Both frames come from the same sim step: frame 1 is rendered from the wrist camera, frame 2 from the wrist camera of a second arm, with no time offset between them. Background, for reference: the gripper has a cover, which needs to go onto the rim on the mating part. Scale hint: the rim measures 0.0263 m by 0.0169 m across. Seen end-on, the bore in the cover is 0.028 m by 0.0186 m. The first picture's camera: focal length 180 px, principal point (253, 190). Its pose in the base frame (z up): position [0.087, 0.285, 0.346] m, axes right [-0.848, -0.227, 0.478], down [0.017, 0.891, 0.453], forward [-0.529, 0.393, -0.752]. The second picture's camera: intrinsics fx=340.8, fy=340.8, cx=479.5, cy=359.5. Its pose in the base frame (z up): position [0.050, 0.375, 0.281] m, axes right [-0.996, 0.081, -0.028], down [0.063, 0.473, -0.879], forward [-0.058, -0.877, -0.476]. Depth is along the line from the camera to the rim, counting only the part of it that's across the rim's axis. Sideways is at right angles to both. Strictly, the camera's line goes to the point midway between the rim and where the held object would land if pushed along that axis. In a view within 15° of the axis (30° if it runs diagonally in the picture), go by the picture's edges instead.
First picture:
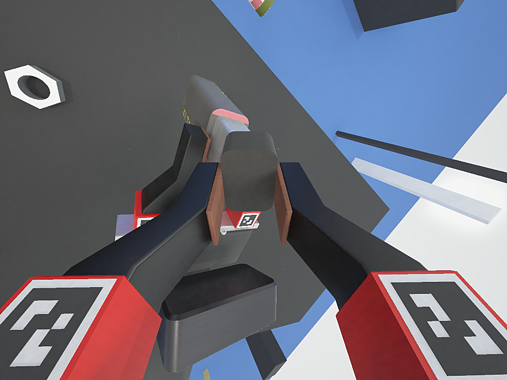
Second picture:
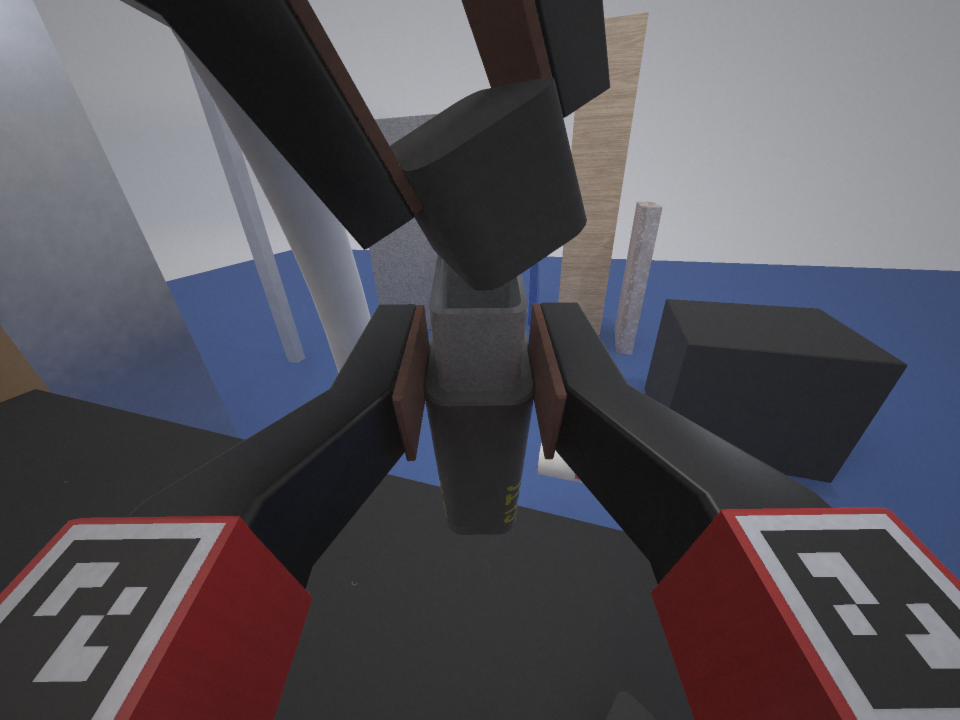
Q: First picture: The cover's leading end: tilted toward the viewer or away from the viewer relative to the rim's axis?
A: away

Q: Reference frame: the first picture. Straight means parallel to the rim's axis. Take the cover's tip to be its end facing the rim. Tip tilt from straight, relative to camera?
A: 18° away from the camera.

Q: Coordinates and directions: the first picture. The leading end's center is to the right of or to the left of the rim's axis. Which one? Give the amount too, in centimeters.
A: right, 0.48 cm

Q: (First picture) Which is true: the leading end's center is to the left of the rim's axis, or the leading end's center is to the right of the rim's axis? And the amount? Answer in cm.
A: right, 0.48 cm

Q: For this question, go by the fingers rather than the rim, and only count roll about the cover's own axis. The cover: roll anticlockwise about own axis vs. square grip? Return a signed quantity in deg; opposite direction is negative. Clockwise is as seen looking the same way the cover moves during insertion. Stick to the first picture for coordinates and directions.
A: 0

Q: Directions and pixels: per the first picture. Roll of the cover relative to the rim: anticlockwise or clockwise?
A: anticlockwise

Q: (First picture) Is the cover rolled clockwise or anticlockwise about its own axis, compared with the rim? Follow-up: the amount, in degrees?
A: anticlockwise, 24°
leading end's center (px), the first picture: (249, 161)
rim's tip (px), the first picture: (235, 158)
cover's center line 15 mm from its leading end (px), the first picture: (249, 178)
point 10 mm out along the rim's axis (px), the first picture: (242, 169)
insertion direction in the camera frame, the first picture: [-0.41, -0.66, 0.63]
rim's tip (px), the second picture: (477, 274)
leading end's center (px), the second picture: (498, 235)
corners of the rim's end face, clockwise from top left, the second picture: (439, 245), (515, 244), (529, 312), (427, 314)
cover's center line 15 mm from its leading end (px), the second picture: (463, 152)
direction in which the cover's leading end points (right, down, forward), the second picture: [0.41, 0.64, 0.65]
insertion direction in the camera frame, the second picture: [0.01, 0.73, 0.68]
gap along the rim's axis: 0.64 cm
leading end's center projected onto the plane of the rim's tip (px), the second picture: (497, 266)
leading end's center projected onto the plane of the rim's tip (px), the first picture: (244, 154)
